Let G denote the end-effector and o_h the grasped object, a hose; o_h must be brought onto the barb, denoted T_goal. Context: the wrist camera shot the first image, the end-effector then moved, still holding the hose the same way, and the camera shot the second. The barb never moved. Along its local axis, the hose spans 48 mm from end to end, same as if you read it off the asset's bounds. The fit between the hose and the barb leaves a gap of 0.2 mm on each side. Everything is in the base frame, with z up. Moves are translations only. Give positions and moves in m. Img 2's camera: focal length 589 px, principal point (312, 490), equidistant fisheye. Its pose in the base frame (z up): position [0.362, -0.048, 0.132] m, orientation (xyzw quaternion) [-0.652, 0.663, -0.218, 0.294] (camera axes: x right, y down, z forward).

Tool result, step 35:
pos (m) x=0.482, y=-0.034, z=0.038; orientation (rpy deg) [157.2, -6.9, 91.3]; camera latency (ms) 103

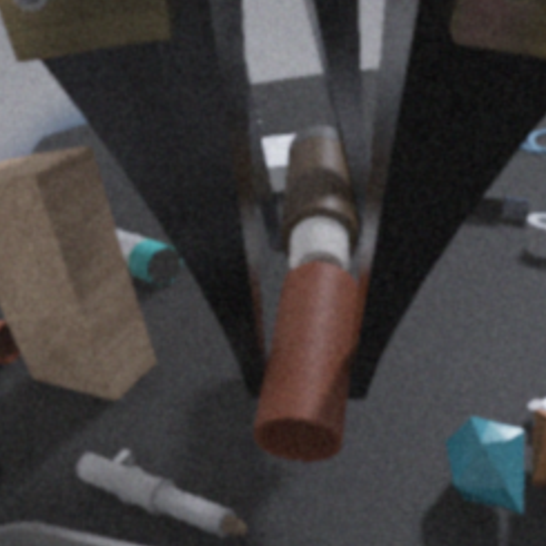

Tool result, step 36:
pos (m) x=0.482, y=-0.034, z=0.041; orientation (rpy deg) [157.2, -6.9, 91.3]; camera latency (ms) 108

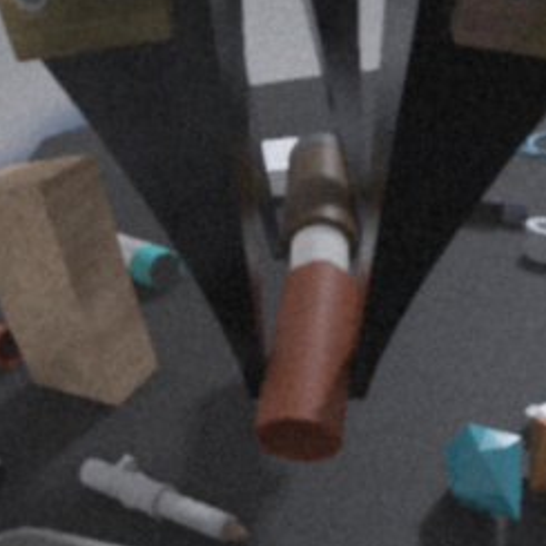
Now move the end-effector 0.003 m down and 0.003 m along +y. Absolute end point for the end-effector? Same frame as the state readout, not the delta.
x=0.482, y=-0.031, z=0.038
